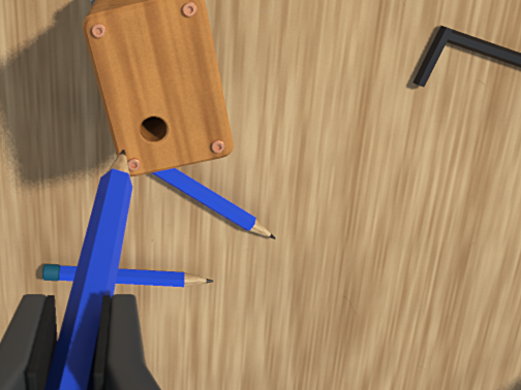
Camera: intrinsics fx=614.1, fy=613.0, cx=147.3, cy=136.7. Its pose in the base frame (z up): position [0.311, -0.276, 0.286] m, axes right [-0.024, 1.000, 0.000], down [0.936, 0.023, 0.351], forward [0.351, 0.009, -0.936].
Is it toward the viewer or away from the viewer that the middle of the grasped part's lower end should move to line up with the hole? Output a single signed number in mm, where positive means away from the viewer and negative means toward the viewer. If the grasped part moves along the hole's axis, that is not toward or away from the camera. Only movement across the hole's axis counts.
7.8
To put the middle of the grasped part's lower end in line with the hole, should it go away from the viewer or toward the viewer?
Away
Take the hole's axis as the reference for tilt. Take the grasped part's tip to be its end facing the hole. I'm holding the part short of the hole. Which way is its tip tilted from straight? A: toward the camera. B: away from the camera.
A
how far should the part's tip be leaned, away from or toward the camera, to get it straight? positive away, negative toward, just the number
+10°
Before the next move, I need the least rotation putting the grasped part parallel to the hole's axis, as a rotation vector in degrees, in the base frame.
[-4, -10, 0]
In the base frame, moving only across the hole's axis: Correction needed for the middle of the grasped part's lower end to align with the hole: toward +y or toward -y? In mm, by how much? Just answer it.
+y, 9.1 mm
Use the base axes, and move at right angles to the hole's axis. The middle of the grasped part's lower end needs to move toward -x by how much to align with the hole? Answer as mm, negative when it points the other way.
-7.9
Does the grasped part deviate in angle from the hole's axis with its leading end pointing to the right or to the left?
Right
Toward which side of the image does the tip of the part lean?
Right
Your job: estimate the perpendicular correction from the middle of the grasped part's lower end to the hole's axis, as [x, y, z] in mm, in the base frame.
[7.9, 9.1, 0.0]
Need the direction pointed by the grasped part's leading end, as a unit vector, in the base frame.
[-0.18, 0.08, -0.98]
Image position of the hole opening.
(153, 130)
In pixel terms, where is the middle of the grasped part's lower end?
(123, 150)
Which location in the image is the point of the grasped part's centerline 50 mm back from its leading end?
(96, 273)
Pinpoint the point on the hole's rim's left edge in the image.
(139, 129)
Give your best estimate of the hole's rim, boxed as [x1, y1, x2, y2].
[140, 117, 167, 142]
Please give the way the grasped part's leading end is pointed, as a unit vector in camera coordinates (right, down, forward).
[0.08, -0.51, 0.86]
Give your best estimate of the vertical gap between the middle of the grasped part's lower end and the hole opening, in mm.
39.7 mm
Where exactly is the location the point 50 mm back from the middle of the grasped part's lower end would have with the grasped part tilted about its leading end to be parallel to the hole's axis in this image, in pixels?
(114, 240)
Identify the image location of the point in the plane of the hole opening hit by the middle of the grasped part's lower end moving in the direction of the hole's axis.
(127, 107)
